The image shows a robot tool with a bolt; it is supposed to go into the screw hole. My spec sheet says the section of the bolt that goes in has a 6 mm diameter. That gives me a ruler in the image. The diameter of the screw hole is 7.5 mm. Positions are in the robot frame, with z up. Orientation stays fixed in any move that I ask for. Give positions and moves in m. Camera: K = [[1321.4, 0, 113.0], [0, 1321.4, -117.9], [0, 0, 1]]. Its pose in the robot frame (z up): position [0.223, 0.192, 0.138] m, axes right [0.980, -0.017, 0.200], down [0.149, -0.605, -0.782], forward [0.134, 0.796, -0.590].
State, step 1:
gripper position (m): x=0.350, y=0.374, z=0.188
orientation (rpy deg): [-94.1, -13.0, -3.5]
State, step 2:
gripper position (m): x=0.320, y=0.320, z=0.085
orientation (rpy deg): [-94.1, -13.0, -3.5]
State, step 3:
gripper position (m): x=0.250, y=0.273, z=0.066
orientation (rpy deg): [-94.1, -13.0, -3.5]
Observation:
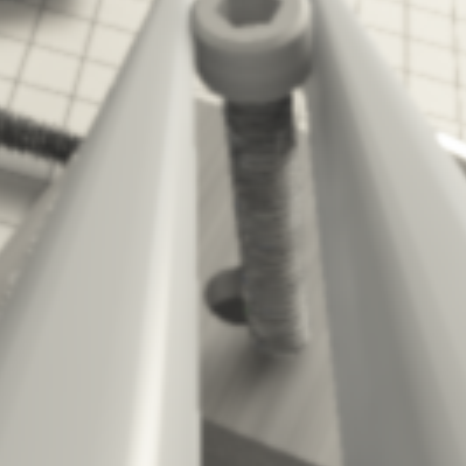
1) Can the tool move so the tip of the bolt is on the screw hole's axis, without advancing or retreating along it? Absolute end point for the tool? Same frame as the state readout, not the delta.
x=0.247, y=0.278, z=0.065
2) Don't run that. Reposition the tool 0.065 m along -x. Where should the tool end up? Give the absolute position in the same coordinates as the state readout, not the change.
x=0.185, y=0.273, z=0.066
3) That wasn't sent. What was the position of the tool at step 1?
x=0.350, y=0.374, z=0.188
